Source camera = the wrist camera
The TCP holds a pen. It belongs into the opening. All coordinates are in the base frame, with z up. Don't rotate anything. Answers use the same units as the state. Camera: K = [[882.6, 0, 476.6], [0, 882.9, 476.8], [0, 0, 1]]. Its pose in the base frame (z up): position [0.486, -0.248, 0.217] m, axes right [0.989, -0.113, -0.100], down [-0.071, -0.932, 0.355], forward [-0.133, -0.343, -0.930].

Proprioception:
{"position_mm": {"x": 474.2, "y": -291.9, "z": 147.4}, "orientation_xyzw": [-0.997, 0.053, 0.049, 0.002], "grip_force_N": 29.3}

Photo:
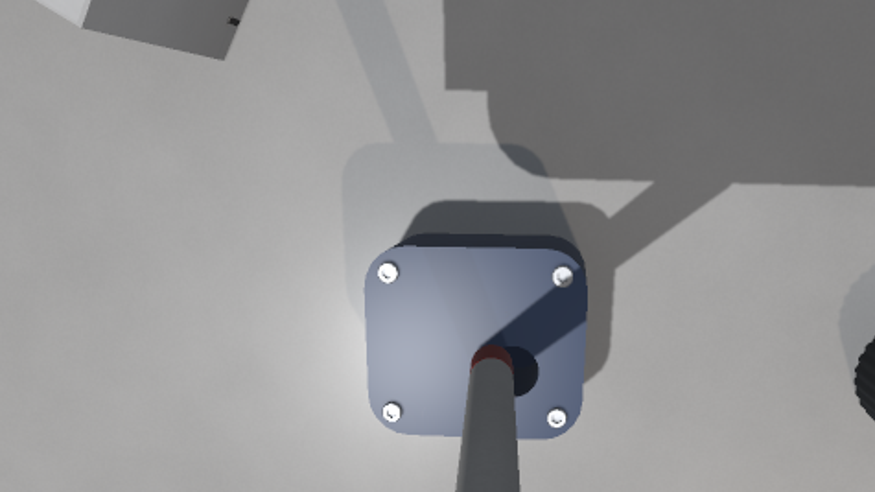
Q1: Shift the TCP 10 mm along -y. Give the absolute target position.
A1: {"x": 474.2, "y": -301.9, "z": 147.4}
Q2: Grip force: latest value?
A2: 29.3 N
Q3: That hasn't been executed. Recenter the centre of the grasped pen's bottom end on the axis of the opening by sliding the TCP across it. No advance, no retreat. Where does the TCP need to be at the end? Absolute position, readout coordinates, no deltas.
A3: {"x": 478.5, "y": -294.3, "z": 147.4}
